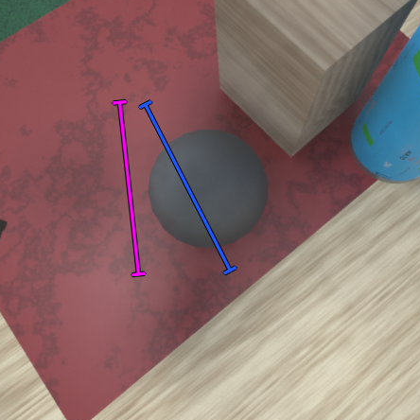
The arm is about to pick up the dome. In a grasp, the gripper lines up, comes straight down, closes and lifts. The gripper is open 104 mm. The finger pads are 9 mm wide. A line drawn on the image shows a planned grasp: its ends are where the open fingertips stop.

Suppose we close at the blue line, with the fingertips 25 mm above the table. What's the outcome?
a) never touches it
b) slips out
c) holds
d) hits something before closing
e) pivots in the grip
b
